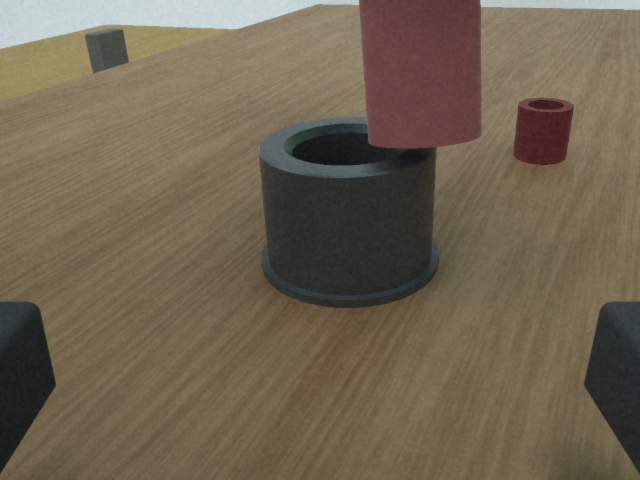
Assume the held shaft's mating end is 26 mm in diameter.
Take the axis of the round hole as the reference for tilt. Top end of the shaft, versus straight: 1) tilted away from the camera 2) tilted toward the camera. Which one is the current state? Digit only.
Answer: 1
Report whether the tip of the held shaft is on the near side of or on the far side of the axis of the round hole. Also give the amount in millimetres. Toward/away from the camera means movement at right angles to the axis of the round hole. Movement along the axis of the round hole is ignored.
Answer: 9.1 mm to the near side
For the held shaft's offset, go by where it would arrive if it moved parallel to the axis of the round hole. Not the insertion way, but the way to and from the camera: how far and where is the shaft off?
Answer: 9.1 mm too close to the camera
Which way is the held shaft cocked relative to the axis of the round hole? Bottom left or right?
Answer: right
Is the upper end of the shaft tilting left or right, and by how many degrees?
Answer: Left, 4 degrees
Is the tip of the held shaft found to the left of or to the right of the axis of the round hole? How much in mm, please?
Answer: 18.6 mm right
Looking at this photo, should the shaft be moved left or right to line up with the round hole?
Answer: It should be moved left.
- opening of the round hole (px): (346, 142)
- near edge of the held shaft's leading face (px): (427, 147)
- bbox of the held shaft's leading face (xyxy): [368, 127, 481, 148]
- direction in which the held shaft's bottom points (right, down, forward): [0.09, 0.94, 0.32]
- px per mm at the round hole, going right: 4.0
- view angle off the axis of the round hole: 71°
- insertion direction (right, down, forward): [0.04, 0.88, 0.47]
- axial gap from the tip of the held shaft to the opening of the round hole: 4.2 mm
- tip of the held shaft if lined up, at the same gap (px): (346, 126)
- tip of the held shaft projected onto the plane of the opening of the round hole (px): (423, 154)
